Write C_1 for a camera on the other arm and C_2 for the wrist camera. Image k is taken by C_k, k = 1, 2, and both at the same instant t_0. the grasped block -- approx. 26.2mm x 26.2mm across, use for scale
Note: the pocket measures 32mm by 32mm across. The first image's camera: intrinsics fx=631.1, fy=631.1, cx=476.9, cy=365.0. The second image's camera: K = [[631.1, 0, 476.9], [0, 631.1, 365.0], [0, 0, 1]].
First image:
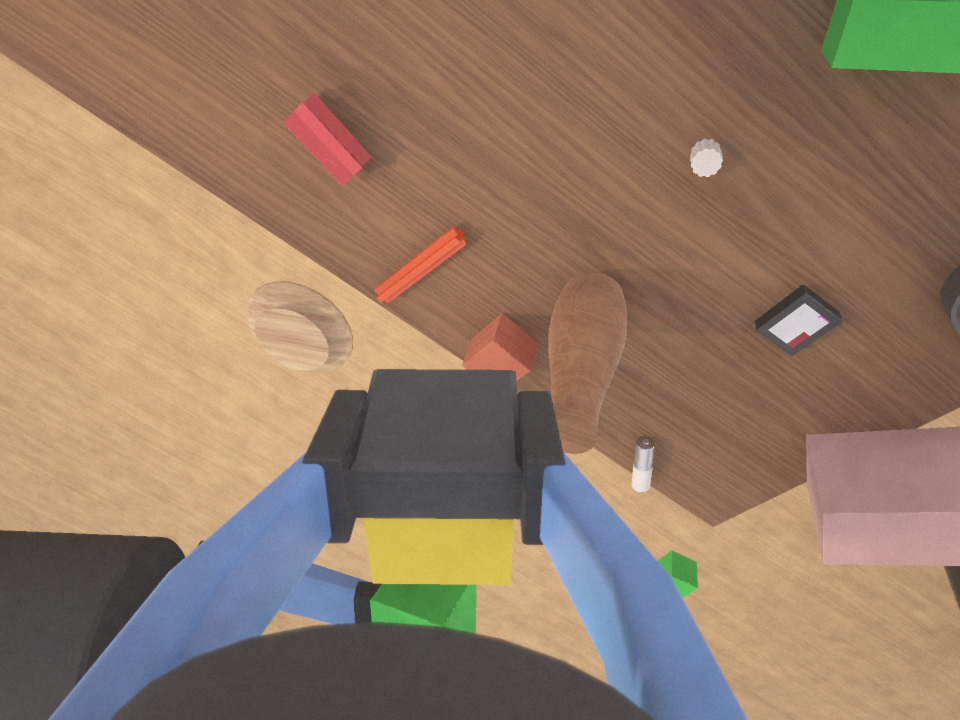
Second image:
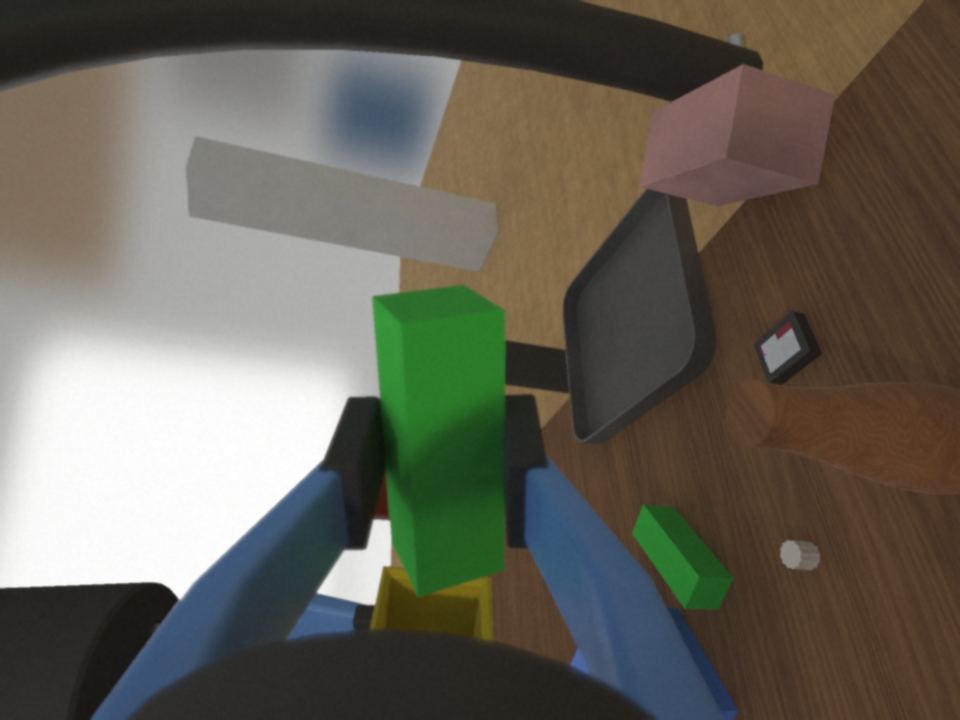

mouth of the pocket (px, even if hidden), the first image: [445, 530]
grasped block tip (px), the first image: [425, 584]
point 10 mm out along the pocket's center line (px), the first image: [446, 551]
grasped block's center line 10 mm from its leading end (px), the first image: [425, 606]
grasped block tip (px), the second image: [445, 556]
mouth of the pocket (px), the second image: [433, 611]
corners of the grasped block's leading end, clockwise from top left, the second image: [391, 542], [469, 521], [504, 571], [418, 598]
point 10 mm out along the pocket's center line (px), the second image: [437, 586]
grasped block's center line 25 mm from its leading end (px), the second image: [443, 485]
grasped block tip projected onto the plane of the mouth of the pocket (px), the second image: [435, 628]
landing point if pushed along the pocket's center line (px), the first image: [420, 527]
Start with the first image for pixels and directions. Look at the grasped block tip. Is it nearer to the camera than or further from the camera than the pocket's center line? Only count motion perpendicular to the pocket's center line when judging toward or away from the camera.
further
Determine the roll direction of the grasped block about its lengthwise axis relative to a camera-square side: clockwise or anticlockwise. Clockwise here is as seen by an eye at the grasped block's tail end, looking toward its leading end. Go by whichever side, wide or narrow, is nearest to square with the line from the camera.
anticlockwise
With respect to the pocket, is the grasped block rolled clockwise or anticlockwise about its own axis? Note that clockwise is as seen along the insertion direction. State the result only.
anticlockwise
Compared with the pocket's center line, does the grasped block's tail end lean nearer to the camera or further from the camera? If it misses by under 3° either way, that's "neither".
nearer
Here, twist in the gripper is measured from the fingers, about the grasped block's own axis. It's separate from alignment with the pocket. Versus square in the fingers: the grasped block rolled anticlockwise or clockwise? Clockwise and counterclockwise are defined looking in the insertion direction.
anticlockwise
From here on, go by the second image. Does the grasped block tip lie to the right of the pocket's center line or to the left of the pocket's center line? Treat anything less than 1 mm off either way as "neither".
right
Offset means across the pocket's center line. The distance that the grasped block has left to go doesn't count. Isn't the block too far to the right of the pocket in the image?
Yes
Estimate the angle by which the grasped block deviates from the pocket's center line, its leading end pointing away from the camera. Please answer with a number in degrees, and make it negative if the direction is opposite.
1
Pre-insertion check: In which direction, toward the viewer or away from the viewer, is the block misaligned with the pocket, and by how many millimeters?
Toward the viewer, 7.5 mm
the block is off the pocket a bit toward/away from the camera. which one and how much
toward, 7.5 mm
